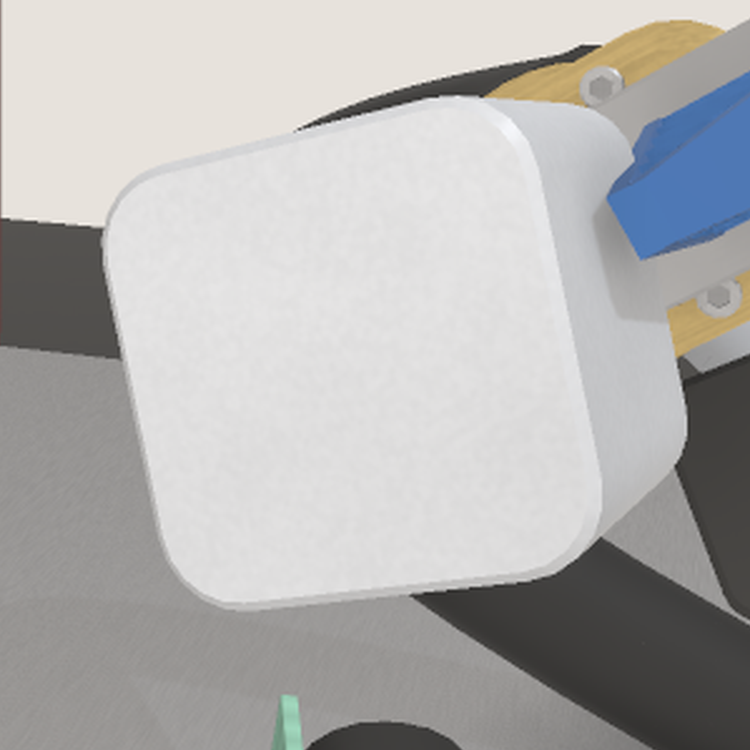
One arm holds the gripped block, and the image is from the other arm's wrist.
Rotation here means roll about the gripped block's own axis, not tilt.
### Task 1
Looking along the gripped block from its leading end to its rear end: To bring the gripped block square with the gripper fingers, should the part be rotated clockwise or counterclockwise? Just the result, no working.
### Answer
Counterclockwise
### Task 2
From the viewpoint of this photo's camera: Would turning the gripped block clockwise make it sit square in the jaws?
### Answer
No
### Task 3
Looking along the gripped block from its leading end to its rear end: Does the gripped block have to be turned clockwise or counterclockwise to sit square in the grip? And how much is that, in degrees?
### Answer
Counterclockwise, 16.9°
